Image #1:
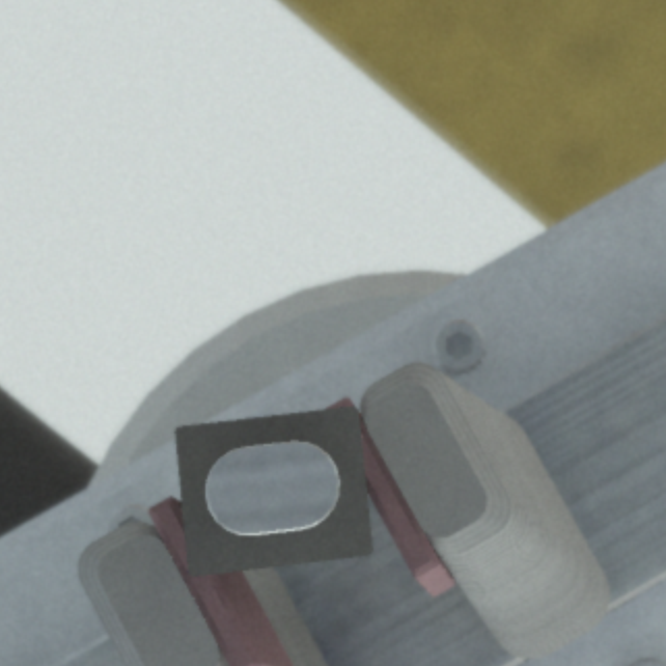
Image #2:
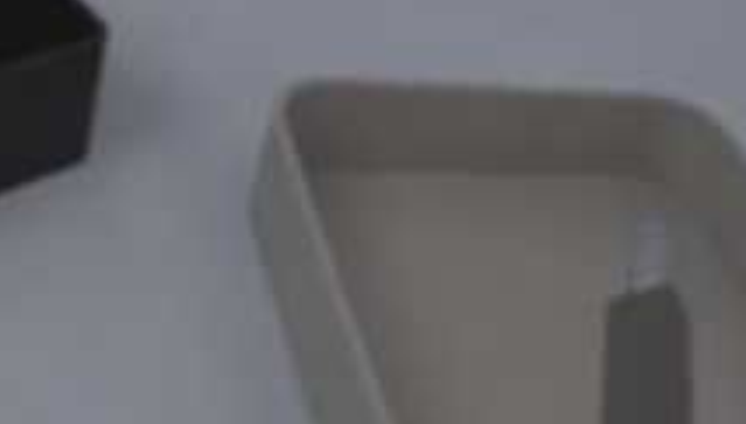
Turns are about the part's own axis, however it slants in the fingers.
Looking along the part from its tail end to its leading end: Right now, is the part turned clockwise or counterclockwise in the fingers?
Counterclockwise

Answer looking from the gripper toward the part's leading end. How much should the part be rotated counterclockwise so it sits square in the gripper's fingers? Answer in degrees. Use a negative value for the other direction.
-23
